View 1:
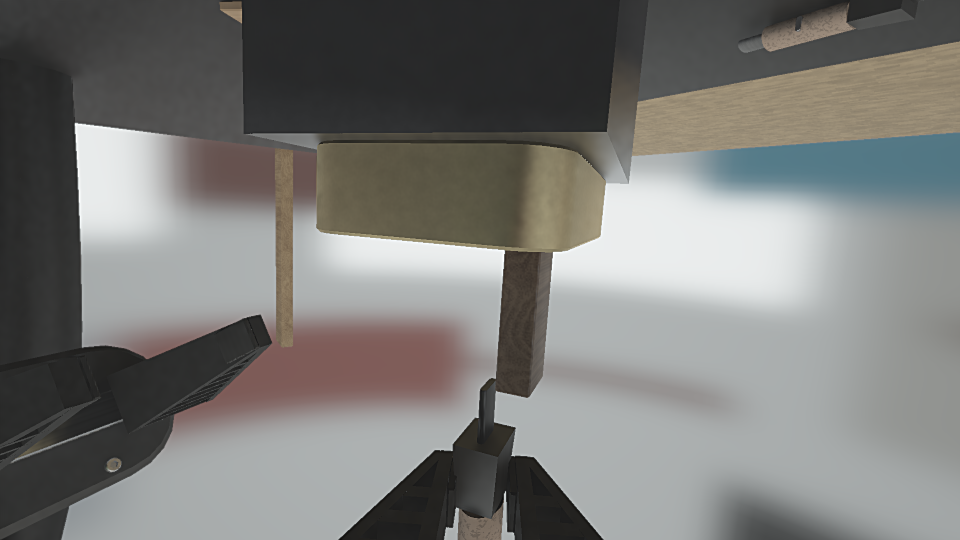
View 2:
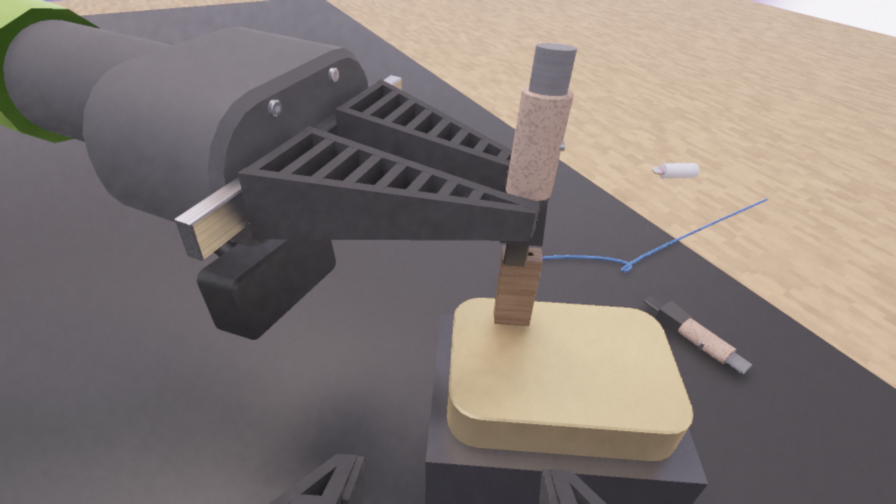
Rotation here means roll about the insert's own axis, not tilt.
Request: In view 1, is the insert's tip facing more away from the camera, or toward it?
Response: Toward
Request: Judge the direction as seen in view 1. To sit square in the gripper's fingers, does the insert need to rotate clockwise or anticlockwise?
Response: Anticlockwise
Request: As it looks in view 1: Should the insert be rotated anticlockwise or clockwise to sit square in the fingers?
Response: Anticlockwise
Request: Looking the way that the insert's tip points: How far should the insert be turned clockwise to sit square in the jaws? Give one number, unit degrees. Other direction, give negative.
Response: 19
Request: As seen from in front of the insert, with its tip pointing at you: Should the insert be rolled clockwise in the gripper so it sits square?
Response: No
